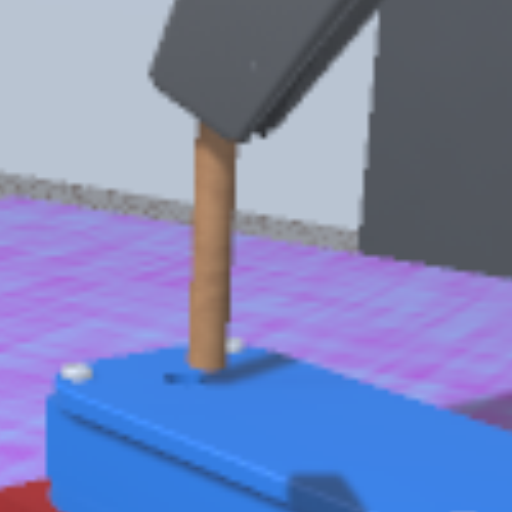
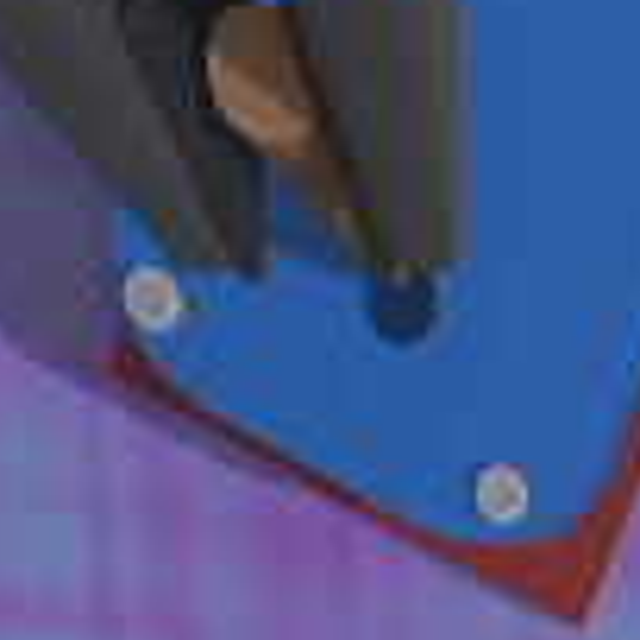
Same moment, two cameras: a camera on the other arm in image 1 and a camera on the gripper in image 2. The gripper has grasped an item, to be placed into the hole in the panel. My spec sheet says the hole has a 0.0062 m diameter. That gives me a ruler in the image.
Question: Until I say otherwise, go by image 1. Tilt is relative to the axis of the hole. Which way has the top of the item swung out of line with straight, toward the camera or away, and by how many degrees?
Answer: Toward the camera, 5°
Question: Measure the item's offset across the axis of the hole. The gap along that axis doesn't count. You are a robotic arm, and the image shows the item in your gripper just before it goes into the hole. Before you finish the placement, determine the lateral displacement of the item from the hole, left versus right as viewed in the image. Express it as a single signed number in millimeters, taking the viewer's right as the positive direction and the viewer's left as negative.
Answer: +3.1 mm
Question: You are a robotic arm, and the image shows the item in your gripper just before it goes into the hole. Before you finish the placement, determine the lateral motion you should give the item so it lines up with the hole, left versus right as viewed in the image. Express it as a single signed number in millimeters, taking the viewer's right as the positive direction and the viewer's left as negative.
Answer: -3.1 mm
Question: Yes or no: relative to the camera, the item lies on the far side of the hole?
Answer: No
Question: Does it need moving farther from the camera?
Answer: Yes.
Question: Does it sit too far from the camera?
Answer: No.
